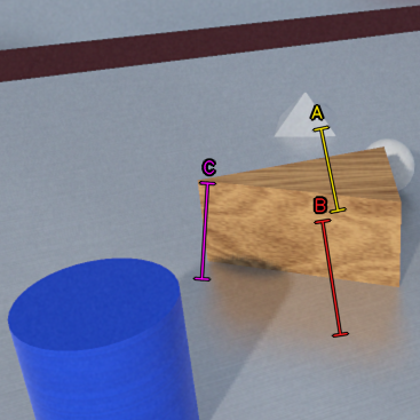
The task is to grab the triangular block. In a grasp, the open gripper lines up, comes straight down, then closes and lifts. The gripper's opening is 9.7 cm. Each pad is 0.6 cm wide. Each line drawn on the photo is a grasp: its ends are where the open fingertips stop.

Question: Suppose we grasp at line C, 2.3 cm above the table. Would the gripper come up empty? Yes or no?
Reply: No
